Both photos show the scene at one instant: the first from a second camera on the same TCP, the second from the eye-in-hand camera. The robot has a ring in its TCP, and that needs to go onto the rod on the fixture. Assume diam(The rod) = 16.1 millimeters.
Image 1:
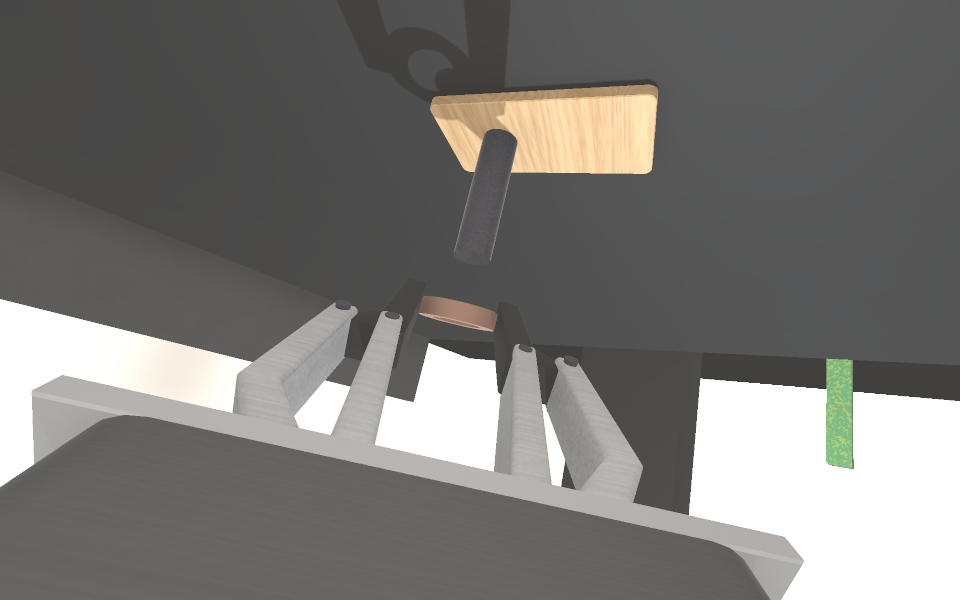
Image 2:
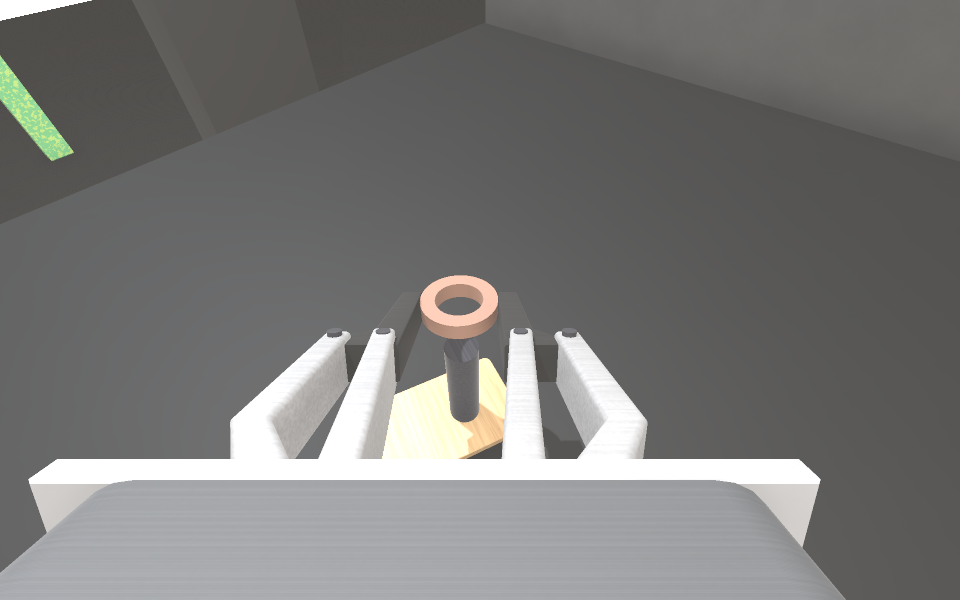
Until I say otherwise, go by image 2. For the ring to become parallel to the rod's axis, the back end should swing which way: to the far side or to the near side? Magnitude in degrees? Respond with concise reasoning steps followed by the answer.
Leading end at x=459, y=312
10 mm back along its center line: x=458, y=294
If it were straight, that would be at x=458, y=296
The difference has a component of 2.7 px to the far side
At about 1.84 px/mm, that's 2.7 / 1.84 = 1.5 mm
Its back end leans asin(1.5 / 10) = 9° that way, so its leading end points to the near side
So: near side, 9°
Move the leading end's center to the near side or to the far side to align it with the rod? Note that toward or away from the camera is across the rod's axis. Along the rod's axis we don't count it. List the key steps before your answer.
Image 2: leading end at x=459, y=312, rod at x=461, y=347
Image 1: leading end at x=460, y=305, rod at x=471, y=258
Let g be the gap along the axis, d the offset away from image 2's camera, and s the offset to the right in image 2
s ≈ 0.1 mm
In image 2 it looks 14.8 mm out along the axis: 0.57 g + 0.82 d = 14.8
In image 1 it looks 20.5 mm out along the axis: 0.94 g + 0.35 d + 0.01 s = 20.5
Solving: g = 20.4 mm, d = 3.9 mm
So: near side
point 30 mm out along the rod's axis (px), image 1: x=455, y=325
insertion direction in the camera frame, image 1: [0.22, -0.94, 0.27]
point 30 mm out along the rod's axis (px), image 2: x=458, y=304
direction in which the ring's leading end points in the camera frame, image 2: [0.01, 0.76, 0.65]
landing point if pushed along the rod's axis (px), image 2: x=461, y=340
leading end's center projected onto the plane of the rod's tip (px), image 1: x=471, y=261
